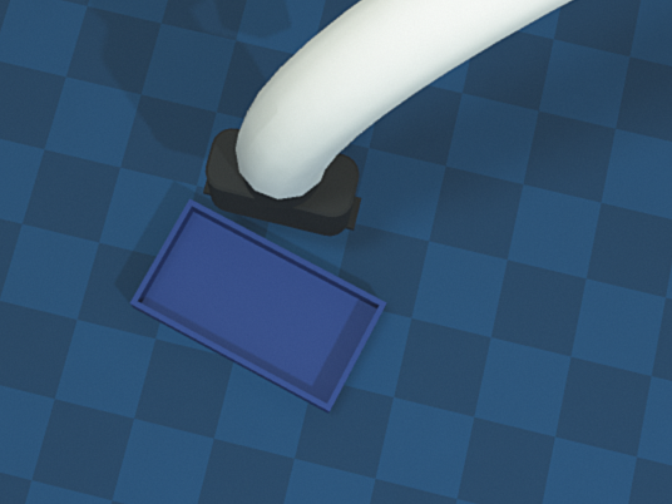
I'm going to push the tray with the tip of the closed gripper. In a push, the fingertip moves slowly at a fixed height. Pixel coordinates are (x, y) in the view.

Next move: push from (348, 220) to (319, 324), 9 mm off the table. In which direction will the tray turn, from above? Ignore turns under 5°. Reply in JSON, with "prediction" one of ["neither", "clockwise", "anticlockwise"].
{"prediction": "clockwise"}

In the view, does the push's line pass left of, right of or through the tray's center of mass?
Right of it

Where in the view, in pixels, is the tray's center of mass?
(258, 306)

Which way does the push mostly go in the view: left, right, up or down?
down
